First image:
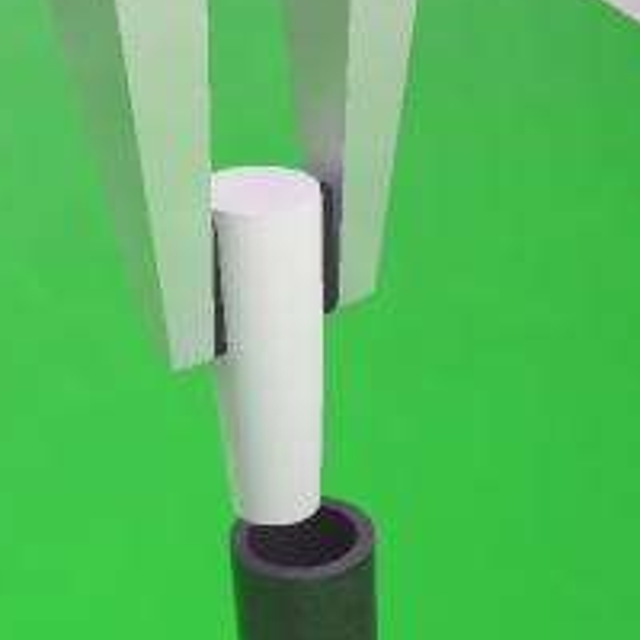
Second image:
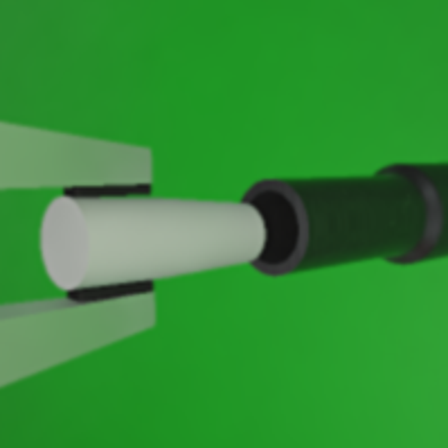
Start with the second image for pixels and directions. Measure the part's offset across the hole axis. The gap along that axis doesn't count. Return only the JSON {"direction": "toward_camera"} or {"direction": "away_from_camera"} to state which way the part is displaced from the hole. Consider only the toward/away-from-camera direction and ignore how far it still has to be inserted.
{"direction": "away_from_camera"}

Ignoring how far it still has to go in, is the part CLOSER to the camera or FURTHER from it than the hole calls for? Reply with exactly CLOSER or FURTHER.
FURTHER

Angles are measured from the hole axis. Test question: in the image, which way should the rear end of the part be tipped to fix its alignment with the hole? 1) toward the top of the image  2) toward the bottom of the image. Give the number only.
2

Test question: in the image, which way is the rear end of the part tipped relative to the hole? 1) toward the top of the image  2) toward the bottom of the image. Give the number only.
1

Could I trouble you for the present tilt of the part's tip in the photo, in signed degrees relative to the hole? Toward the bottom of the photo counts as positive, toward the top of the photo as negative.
+1.6°
